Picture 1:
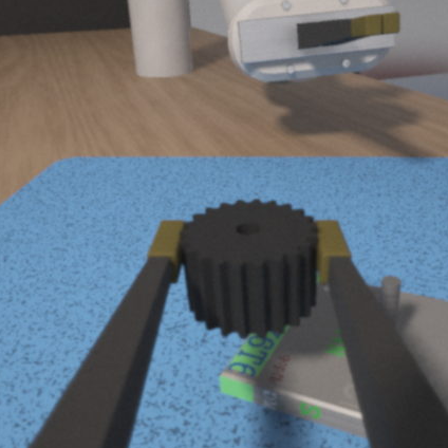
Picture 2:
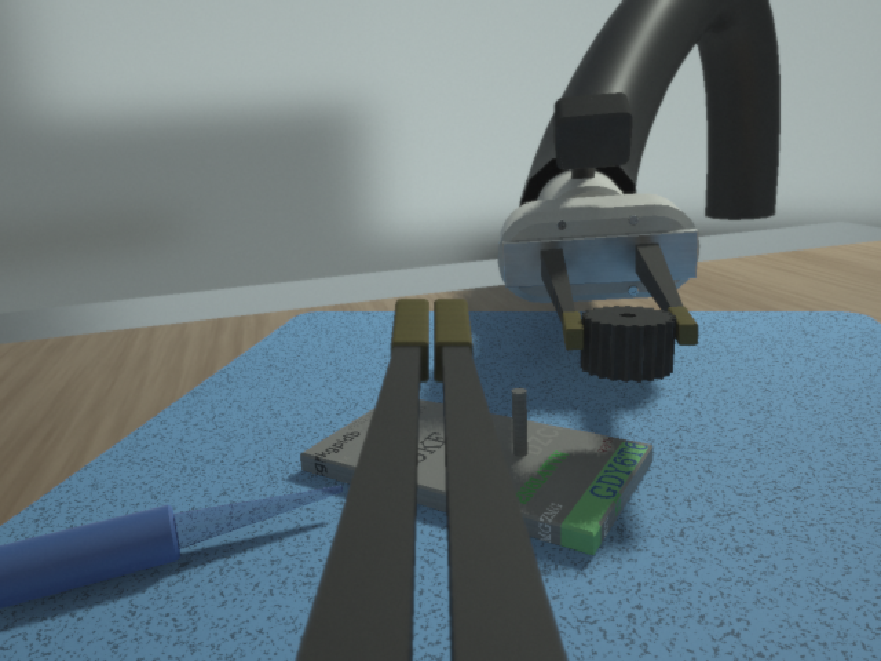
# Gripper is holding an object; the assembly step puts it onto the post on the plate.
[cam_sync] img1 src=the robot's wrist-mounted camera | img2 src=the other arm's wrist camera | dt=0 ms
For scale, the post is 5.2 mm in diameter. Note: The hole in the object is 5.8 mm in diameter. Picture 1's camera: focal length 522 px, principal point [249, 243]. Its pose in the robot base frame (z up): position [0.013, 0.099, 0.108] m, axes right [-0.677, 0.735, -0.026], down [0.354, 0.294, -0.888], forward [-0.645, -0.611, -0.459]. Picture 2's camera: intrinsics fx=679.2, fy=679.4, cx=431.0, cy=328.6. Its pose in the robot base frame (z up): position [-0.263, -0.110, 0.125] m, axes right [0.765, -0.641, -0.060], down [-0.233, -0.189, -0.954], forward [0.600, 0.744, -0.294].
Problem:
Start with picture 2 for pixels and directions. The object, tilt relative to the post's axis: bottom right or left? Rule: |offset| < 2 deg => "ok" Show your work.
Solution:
Bottom at [625, 368]
10 mm back along its center line: [626, 341]
If it were straight, that would be at [626, 341]
The difference has a component of 0.7 px right
At about 2.92 px/mm, that's 0.7 / 2.92 = 0.2 mm
Its back end leans asin(0.2 / 10) = 1° that way, so its bottom points left
=> ok
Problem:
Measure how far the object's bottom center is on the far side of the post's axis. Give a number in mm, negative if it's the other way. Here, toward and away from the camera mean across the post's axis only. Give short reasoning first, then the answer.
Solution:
Picture 2: bottom at [625, 368], post at [519, 390]
Picture 1: bottom at [252, 296], post at [391, 280]
Let g be the gap along the axis, d the offset away from picture 2's camera, and s the offset to the right in picture 2
s ≈ 37.1 mm
In picture 2 it looks 7.6 mm out along the axis: 0.92 g + 0.38 d - 0.03 s = 7.6
In picture 1 it looks -8.4 mm out along the axis: 0.86 g - 0.5 d - 0.11 s = -8.4
Solving: g = 3.5 mm, d = 14.6 mm
=> 14.6
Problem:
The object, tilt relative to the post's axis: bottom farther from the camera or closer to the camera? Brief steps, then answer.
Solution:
If it were straight, the object would be seen about 69° from end-on
It's seen about 73° from end-on
Its back end leans 73 - 69 = 4° farther from the camera, so its bottom points closer to the camera
=> Closer
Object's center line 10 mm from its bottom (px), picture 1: [250, 263]
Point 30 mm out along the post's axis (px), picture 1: [403, 176]
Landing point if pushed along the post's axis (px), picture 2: [625, 377]
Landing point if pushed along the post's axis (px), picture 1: [252, 308]
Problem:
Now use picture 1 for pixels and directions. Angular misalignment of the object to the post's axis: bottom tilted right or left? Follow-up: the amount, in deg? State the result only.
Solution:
1 deg right
